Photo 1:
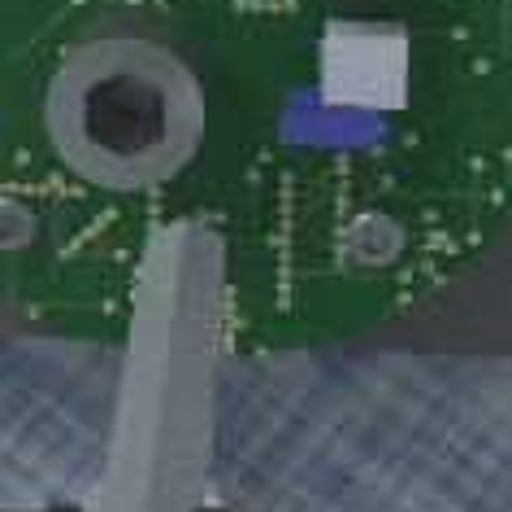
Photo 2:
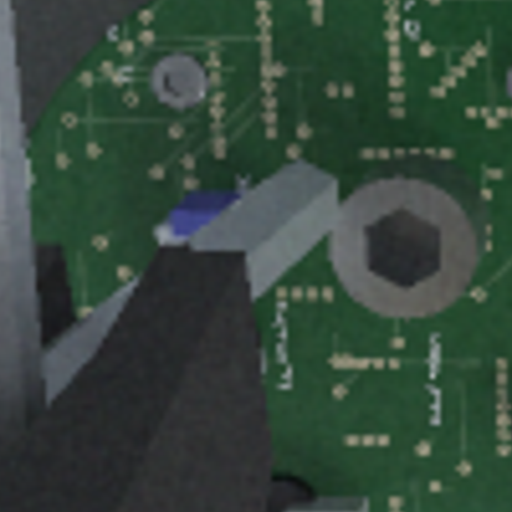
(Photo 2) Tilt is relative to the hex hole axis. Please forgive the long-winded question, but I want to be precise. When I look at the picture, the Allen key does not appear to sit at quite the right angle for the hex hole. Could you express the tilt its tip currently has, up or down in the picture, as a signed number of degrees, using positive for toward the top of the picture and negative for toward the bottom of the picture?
-3°

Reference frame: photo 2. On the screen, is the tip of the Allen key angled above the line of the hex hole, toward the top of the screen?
No

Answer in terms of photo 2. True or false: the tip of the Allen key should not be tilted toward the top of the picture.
False

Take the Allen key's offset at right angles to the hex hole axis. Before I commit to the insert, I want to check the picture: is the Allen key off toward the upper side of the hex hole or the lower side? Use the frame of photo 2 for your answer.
It's off toward the upper side in the picture.

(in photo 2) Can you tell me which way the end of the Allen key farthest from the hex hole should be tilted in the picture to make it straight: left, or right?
Right

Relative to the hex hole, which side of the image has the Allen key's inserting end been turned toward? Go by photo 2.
Right

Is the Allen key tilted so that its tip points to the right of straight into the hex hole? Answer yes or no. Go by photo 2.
yes

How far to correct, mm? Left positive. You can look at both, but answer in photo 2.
-6.3 mm

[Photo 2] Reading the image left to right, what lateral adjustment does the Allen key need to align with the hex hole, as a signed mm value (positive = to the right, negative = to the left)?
+6.3 mm

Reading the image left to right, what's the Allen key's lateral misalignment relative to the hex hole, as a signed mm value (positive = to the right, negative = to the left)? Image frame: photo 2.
-6.3 mm
